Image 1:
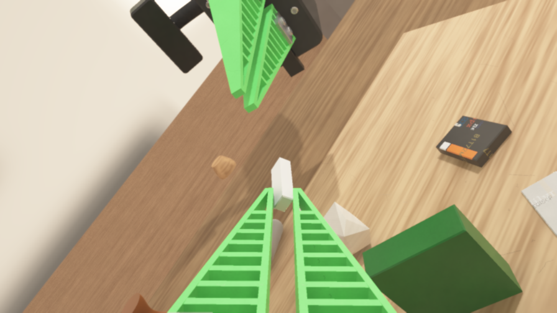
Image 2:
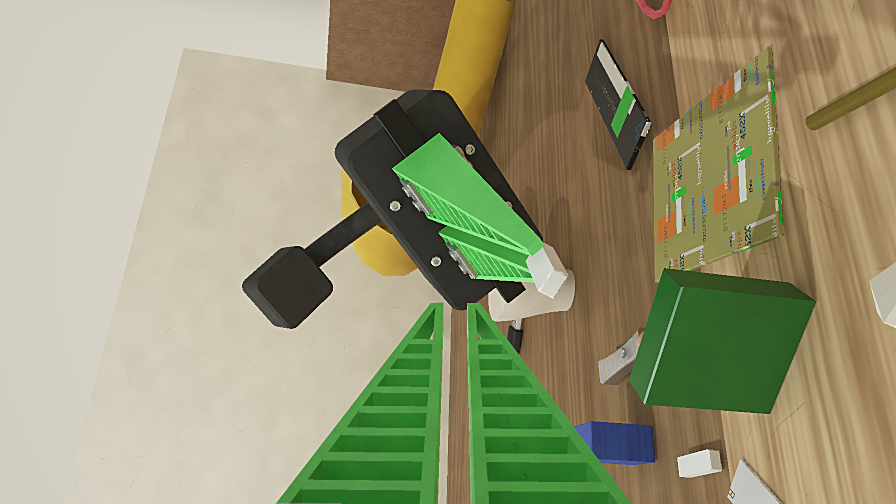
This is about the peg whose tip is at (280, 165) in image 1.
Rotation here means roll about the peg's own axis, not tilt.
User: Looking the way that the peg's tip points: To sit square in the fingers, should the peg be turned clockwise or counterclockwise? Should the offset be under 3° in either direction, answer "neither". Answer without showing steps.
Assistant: counterclockwise
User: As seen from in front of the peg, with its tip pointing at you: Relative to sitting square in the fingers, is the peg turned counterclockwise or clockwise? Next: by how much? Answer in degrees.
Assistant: counterclockwise, 28°
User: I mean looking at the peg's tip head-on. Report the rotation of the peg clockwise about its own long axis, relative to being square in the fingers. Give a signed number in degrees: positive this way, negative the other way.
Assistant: -28
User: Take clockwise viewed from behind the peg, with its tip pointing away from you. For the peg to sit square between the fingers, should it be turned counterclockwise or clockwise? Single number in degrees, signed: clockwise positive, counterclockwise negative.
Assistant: -28
